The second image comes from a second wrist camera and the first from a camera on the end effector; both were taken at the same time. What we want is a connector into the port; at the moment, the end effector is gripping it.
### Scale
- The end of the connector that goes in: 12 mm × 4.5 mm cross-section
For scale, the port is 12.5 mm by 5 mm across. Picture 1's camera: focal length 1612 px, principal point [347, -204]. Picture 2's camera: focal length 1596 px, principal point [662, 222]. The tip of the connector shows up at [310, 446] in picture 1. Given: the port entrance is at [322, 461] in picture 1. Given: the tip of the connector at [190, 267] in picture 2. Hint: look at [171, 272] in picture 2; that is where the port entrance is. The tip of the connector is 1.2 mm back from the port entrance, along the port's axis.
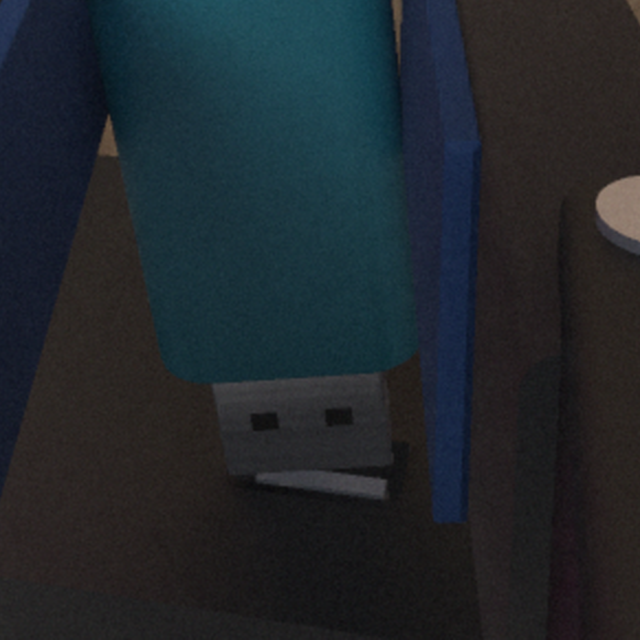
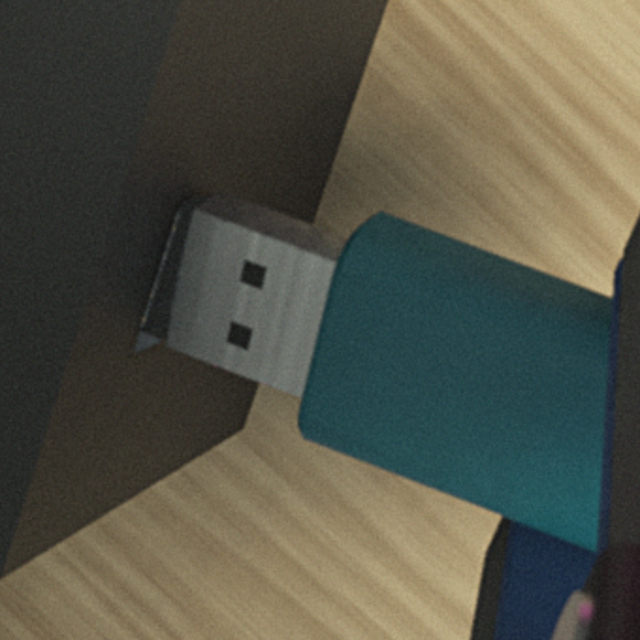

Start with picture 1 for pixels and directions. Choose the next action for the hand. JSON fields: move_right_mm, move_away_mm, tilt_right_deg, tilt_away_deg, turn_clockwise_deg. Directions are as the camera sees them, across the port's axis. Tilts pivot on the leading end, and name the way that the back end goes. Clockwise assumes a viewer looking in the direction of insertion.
{"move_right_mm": 0.7, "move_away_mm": -0.5, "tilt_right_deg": 1, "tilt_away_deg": -2, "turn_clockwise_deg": 12}
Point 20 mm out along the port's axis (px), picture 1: [298, 271]
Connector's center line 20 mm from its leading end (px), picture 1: [280, 247]
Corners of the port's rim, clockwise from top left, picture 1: [250, 422], [411, 443], [399, 502], [232, 479]
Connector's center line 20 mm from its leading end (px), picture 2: [434, 360]
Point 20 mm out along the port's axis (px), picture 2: [411, 373]
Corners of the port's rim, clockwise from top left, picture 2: [181, 200], [210, 193], [163, 340], [132, 354]
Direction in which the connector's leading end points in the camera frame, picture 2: [-0.94, -0.35, 0.08]
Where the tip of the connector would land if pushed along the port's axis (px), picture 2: [176, 261]
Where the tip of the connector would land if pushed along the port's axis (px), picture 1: [312, 457]
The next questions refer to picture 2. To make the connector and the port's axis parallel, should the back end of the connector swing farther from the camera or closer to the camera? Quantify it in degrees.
1 degree closer
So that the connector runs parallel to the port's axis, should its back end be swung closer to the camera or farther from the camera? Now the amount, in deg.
1 degree closer
